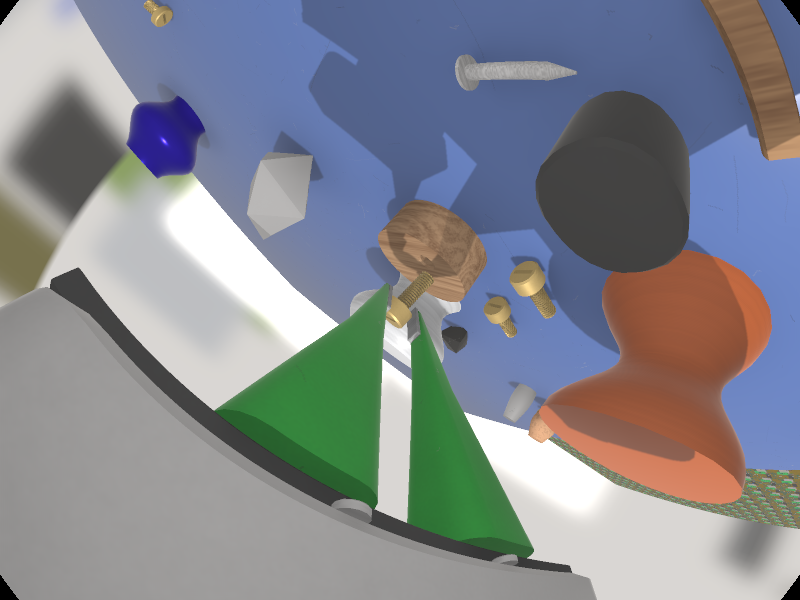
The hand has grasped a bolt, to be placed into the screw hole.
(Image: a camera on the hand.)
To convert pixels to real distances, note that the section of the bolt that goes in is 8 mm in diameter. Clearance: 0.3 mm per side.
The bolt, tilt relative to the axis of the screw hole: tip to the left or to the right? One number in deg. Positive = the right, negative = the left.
+5.5

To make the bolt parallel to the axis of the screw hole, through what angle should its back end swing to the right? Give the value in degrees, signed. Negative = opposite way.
+5.5

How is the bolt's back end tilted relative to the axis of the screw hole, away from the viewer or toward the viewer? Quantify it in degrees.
toward, 2.4°

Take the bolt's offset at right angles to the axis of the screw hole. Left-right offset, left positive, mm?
-5.3 mm

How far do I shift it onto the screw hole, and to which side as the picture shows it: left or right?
5.3 mm to the left

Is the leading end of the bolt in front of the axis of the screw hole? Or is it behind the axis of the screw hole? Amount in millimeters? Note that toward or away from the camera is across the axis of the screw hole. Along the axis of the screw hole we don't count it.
behind, 3.0 mm

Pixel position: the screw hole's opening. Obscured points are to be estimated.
[426, 262]

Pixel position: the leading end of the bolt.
[428, 276]

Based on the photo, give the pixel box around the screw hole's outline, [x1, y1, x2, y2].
[419, 256, 433, 268]

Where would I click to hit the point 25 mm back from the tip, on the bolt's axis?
[394, 312]

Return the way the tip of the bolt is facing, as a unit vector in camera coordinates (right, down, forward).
[0.67, -0.69, 0.28]

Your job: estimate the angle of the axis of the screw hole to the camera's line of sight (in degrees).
67.6°

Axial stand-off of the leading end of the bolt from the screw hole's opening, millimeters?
4.2 mm

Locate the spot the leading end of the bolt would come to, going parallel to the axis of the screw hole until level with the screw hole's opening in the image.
[433, 270]
